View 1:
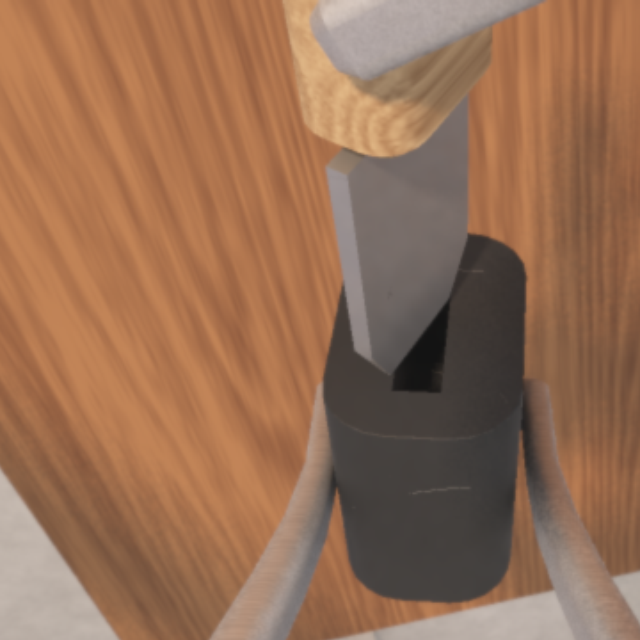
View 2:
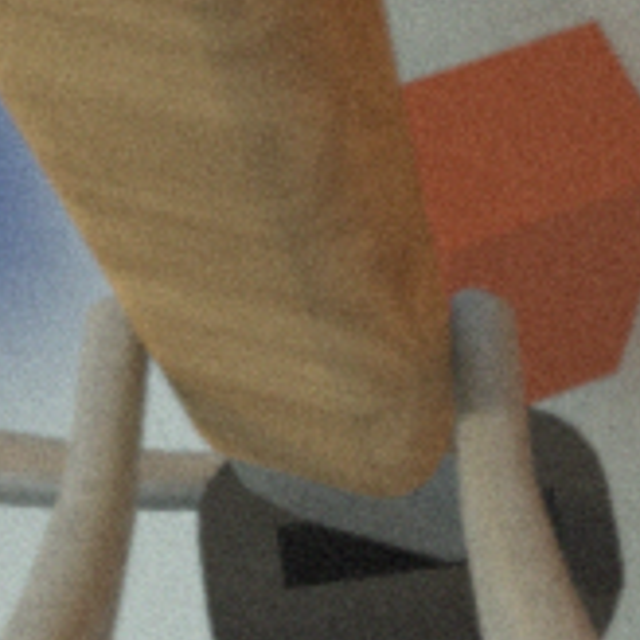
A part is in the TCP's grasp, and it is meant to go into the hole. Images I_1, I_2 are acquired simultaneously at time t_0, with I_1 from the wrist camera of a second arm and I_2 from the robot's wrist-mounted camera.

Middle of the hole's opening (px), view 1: (425, 318)
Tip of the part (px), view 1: (416, 333)
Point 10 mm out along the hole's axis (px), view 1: (423, 256)
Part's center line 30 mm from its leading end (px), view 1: (403, 140)
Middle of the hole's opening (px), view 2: (420, 538)
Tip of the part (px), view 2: (376, 533)
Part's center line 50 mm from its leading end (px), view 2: (298, 330)
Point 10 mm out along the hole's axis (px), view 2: (425, 504)
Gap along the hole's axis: 1.0 mm
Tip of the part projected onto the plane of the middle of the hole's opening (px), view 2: (376, 536)
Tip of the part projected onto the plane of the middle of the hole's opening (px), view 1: (416, 339)
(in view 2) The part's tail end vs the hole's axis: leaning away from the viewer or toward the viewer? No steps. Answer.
Toward
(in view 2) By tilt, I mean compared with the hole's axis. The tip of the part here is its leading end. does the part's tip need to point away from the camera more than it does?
no
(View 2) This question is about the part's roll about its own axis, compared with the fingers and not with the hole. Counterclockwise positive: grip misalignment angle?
-19°
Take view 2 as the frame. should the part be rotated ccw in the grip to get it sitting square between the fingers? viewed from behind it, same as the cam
yes
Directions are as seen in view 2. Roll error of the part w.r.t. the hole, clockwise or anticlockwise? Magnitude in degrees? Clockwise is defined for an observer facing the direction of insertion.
Clockwise, 27 degrees
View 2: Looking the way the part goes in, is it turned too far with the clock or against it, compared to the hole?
With it
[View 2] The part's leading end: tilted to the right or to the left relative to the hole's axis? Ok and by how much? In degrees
Right, 7 degrees
